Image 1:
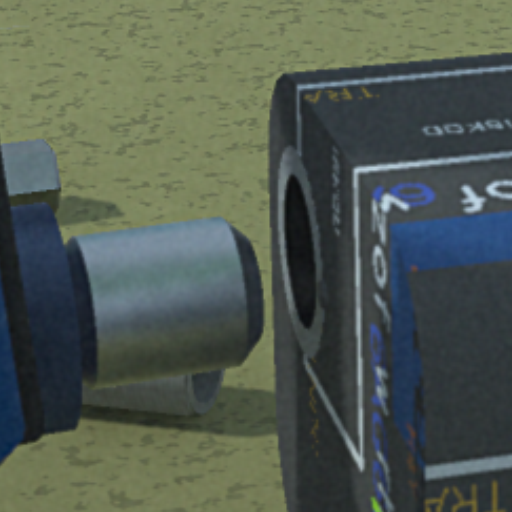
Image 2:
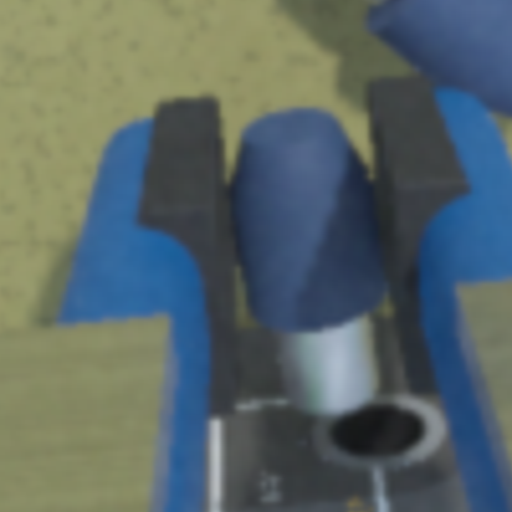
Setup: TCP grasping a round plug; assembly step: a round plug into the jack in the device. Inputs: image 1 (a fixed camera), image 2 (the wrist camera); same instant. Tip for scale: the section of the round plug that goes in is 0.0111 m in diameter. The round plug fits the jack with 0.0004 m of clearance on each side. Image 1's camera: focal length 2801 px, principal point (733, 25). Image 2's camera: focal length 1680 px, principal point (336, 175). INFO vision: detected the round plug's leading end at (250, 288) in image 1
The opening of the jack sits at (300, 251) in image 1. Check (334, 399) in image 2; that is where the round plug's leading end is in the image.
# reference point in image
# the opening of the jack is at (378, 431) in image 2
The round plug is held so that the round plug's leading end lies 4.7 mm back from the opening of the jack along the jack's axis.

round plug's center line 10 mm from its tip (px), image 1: (114, 308)
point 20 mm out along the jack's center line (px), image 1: (29, 282)
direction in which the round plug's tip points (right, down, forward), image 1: [0.92, -0.11, 0.39]
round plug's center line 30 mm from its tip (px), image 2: (296, 170)
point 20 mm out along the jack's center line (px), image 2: (365, 283)
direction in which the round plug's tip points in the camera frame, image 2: [0.14, 0.90, 0.41]
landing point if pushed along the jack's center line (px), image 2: (337, 432)
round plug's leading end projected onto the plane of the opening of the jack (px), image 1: (314, 280)
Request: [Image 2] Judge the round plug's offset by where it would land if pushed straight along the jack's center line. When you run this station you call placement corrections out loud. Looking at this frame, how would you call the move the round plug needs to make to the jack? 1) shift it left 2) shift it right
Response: 2
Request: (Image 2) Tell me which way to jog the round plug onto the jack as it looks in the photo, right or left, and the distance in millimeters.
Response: Right, 4.8 millimeters
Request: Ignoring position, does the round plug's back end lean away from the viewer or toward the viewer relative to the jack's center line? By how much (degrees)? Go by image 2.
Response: 0°
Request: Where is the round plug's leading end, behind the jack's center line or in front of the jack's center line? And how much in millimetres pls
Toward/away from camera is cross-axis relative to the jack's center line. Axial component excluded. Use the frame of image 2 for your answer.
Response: behind, 0.4 mm
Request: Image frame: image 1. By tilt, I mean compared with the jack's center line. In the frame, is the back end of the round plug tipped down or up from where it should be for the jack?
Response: down
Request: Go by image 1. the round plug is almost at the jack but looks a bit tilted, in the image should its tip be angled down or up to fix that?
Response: its tip should be angled down.
